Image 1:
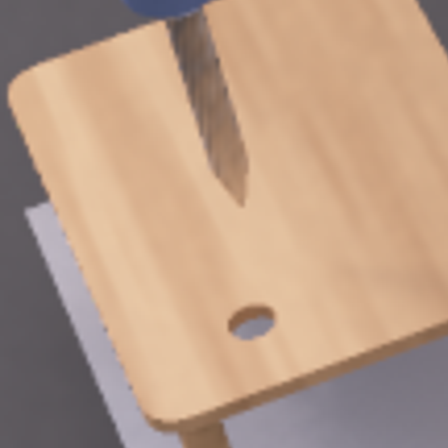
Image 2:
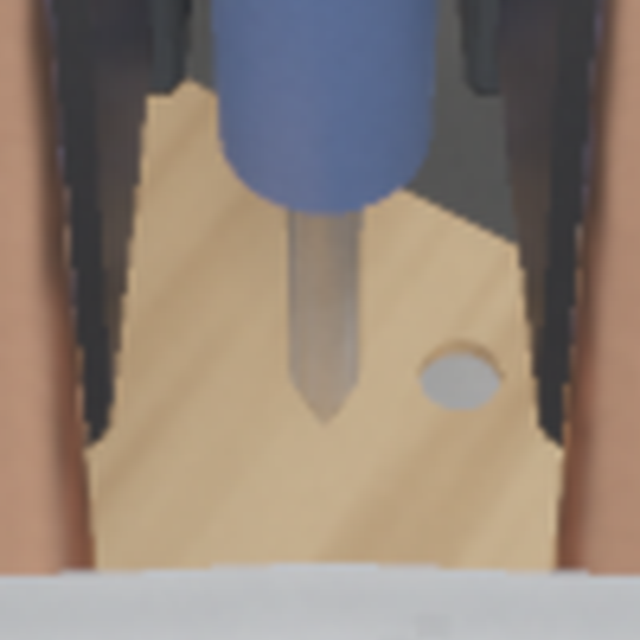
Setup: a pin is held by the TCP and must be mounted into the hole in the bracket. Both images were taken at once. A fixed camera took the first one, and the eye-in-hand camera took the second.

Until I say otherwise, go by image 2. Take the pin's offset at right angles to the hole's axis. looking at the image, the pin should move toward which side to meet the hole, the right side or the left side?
the right side
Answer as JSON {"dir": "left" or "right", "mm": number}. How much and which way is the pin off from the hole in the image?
{"dir": "left", "mm": 8.8}
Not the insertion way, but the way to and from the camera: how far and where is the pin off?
7.1 mm too close to the camera
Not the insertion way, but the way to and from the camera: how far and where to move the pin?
7.1 mm farther from the camera
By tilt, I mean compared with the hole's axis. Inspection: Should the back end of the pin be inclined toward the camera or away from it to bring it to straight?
The back end should be inclined 2° toward the camera.
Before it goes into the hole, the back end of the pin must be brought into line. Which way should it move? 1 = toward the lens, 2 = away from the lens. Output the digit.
1
